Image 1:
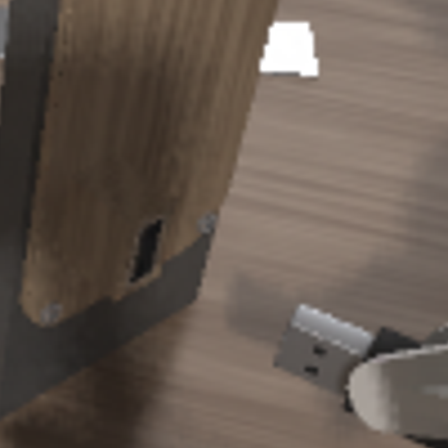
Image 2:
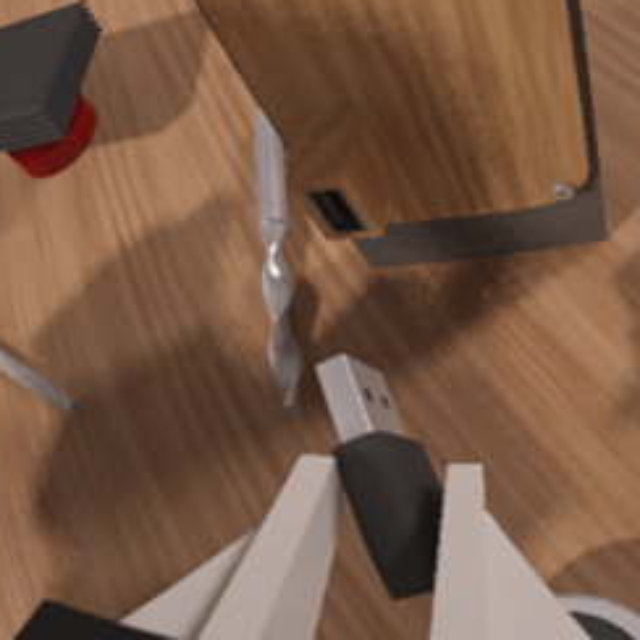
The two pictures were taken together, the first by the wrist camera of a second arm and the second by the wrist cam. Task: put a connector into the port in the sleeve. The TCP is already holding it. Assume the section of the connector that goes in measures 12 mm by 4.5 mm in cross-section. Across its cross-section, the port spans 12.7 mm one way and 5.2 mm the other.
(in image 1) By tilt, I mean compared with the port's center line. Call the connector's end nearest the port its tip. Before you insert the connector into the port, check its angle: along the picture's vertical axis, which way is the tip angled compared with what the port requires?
Down
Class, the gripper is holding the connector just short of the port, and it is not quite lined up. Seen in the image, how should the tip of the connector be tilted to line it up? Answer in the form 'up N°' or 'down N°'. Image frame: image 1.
up 14°
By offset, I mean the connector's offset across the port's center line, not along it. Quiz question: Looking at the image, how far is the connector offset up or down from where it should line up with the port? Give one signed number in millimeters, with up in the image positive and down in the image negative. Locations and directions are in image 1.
+3.1 mm
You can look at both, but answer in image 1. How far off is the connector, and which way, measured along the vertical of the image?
3.1 mm toward the top
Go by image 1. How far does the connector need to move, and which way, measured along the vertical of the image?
3.1 mm toward the bottom
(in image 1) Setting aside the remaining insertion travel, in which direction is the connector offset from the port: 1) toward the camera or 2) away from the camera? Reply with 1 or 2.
2
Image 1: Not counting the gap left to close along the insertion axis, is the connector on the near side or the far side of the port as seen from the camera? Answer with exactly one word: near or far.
far
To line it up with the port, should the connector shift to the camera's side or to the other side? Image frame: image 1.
the camera's side
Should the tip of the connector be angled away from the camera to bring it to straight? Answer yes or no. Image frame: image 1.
yes
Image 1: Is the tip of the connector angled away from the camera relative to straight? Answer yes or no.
no
